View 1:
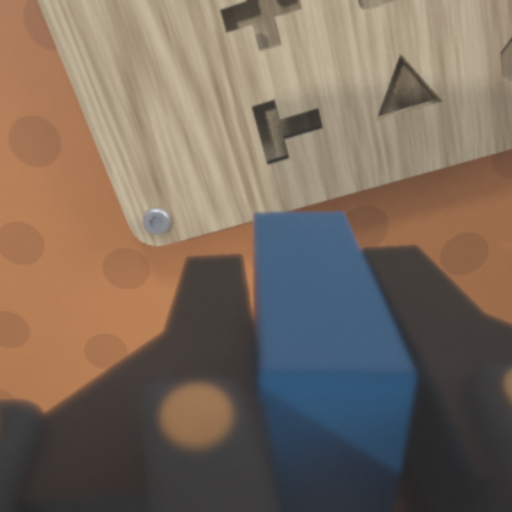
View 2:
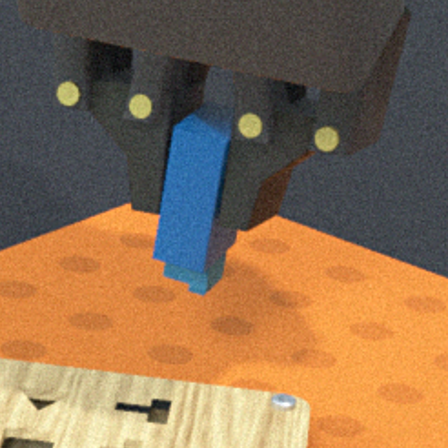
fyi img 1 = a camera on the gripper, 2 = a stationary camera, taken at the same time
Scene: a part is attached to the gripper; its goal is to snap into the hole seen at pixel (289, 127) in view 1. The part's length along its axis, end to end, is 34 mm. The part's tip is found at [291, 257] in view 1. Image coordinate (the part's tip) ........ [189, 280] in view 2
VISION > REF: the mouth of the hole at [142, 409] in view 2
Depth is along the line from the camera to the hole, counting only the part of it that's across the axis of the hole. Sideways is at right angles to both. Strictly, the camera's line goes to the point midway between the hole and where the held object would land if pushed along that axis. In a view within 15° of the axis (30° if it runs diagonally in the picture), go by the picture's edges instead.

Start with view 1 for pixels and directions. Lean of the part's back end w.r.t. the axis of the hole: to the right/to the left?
Left

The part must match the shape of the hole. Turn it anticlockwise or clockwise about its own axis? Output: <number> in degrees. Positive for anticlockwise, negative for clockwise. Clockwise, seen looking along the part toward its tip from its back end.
15

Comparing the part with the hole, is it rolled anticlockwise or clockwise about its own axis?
Clockwise

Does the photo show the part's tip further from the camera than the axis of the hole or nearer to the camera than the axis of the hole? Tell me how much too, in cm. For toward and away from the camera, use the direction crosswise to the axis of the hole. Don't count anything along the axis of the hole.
1.03 cm further

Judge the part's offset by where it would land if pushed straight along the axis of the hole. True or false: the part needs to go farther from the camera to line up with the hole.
False

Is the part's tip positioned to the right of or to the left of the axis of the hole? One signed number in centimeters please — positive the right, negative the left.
-0.77

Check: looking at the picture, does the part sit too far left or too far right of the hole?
Too far left
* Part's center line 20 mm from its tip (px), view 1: [308, 350]
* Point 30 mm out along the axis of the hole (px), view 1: [326, 186]
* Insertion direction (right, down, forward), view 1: [0.00, -0.40, 0.92]
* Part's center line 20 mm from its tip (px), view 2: [205, 188]
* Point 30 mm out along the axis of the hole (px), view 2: [155, 271]
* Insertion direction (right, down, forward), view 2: [-0.09, 0.91, 0.40]
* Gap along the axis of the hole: 2.41 cm
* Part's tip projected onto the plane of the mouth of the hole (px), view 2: [178, 388]
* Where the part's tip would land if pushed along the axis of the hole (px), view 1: [271, 195]

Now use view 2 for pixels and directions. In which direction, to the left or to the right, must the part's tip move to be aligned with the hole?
Left

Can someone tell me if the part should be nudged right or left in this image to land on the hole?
It should be nudged left.
